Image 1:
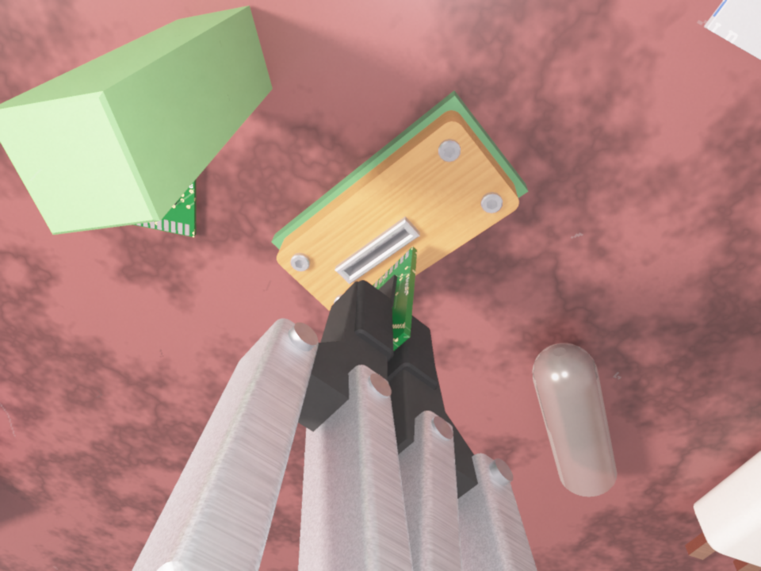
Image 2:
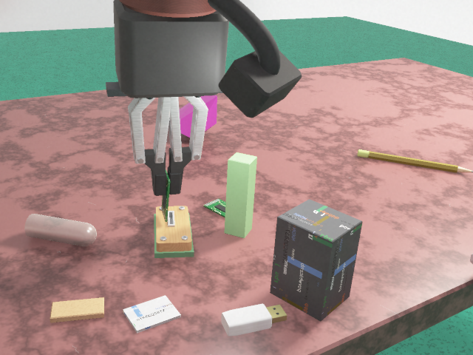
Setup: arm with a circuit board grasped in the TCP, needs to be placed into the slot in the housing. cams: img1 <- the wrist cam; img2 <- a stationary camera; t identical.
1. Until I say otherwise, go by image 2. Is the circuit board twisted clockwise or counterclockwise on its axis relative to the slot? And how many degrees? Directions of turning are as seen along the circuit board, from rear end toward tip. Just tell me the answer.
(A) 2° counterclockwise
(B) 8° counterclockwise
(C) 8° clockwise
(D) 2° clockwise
B
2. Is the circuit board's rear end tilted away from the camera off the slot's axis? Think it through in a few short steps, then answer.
Tip at (164, 215)
30 mm back along its center line: (166, 184)
If it were straight, that would be at (163, 183)
The difference has a component of 0.6 px toward the camera
At about 0.54 px/mm, that's 0.6 / 0.54 = 1.1 mm
Its rear end leans asin(1.1 / 30) = 2° that way, so its tip points away from the camera
=> No
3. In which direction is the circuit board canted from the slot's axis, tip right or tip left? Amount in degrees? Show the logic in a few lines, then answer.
Tip at (164, 215)
30 mm back along its center line: (166, 184)
If it were straight, that would be at (163, 183)
The difference has a component of 2.5 px right
At about 1.23 px/mm, that's 2.5 / 1.23 = 2.0 mm
Its rear end leans asin(2.0 / 30) = 4° that way, so its tip points left
=> Left, 4°
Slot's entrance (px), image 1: (376, 254)
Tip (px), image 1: (389, 272)
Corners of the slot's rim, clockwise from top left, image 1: (343, 271), (404, 229), (410, 235), (349, 277)
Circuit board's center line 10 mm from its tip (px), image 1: (385, 292)
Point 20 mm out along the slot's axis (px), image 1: (368, 299)
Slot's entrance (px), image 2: (170, 217)
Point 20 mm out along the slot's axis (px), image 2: (170, 196)
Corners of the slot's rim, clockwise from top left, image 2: (169, 211), (171, 211), (172, 223), (169, 223)
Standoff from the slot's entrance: 1.7 mm
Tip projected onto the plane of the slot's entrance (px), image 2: (164, 217)
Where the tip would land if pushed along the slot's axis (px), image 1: (389, 269)
